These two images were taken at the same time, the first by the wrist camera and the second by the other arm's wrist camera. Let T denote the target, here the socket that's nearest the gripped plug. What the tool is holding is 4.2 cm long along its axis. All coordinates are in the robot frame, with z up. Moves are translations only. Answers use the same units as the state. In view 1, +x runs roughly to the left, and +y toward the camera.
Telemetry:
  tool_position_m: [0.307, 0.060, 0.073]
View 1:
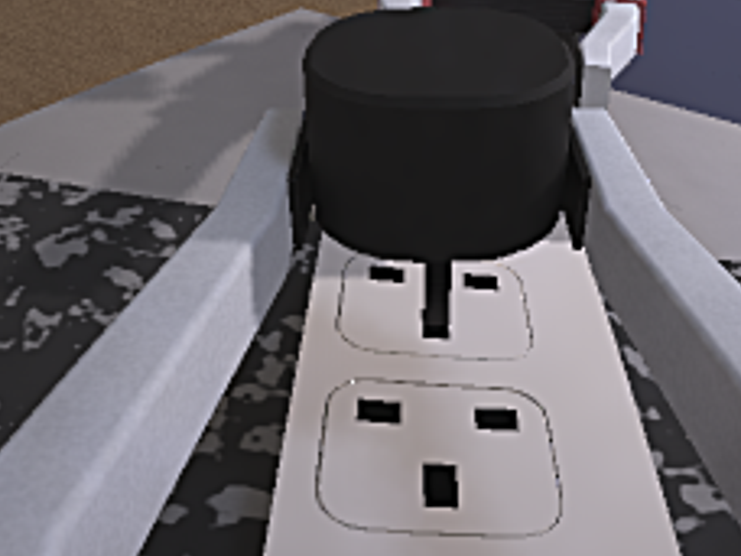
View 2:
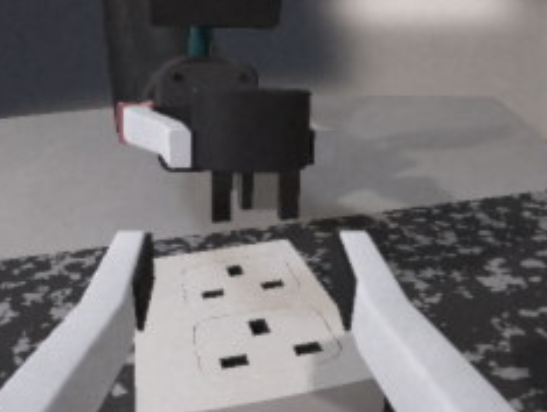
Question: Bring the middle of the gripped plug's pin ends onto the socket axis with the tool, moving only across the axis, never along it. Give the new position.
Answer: [0.303, 0.072, 0.073]

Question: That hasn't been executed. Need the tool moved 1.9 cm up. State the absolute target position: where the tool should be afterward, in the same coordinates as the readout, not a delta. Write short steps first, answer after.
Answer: Now at [0.307, 0.060, 0.073]
Move by [0.000, 0.000, 0.019]
x: 0.307 + 0.000 = 0.307
y: 0.060 + 0.000 = 0.060
z: 0.073 + 0.019 = 0.092
Final answer: [0.307, 0.060, 0.092]
